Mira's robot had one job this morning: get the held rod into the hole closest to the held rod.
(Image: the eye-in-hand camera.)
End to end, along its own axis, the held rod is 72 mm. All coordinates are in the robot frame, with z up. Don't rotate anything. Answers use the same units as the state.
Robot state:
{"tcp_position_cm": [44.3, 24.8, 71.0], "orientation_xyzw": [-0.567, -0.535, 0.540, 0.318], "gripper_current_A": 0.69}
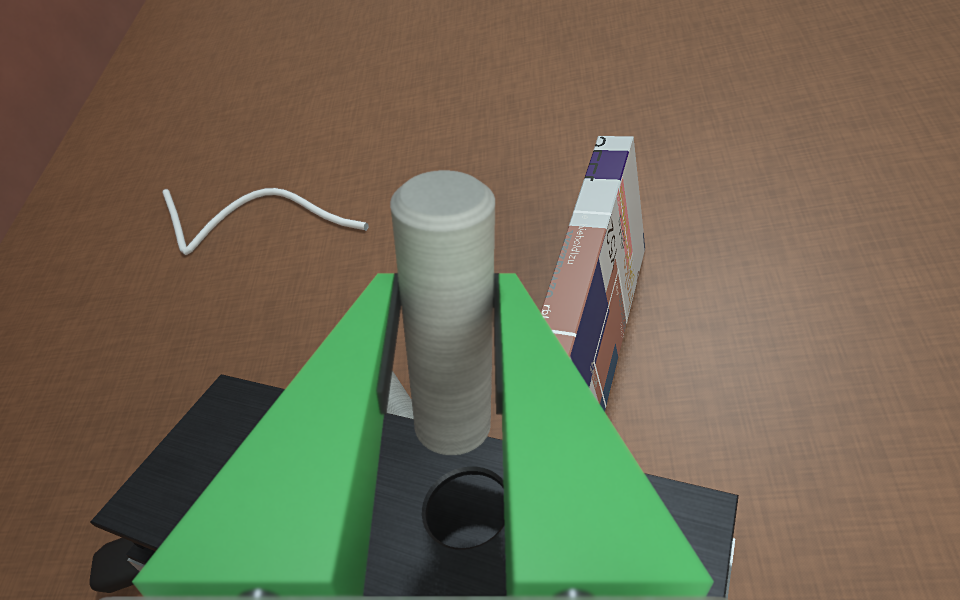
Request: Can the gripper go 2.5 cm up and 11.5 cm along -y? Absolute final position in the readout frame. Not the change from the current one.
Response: [44.3, 13.3, 73.5]
